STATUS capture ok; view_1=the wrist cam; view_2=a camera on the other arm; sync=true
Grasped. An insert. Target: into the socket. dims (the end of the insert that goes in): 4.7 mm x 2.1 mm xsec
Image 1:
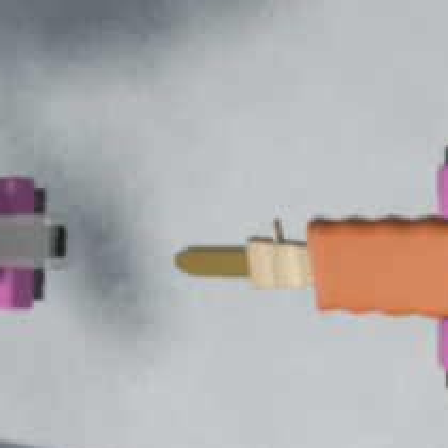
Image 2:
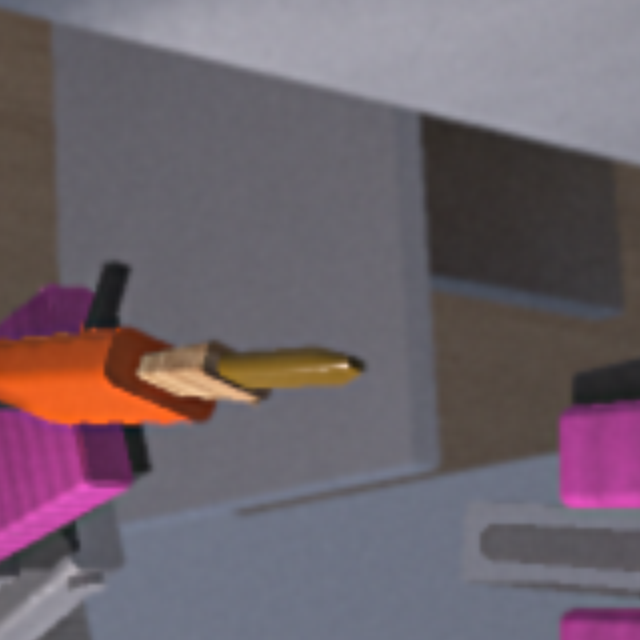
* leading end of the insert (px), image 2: [356, 364]
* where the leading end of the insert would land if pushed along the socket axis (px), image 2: [489, 356]
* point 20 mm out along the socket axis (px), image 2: [297, 529]
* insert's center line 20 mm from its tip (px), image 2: [179, 374]
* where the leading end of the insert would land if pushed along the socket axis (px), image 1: [111, 259]

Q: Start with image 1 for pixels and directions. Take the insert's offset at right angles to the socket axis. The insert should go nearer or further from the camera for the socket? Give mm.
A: Nearer, 12.9 mm.

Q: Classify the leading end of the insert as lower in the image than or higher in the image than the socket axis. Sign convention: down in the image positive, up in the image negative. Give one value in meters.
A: 0.0027
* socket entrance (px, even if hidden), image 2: [506, 542]

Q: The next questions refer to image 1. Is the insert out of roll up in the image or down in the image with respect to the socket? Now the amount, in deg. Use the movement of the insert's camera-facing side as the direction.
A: 17° down

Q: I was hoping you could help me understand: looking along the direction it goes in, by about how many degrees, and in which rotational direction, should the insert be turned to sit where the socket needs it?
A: 17° clockwise
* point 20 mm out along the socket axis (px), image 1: [176, 242]
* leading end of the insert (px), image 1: [176, 261]
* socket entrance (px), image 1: [61, 241]
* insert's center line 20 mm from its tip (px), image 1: [305, 263]

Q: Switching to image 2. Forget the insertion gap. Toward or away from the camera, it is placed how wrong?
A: Too much toward the camera

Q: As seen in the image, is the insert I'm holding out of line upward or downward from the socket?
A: upward
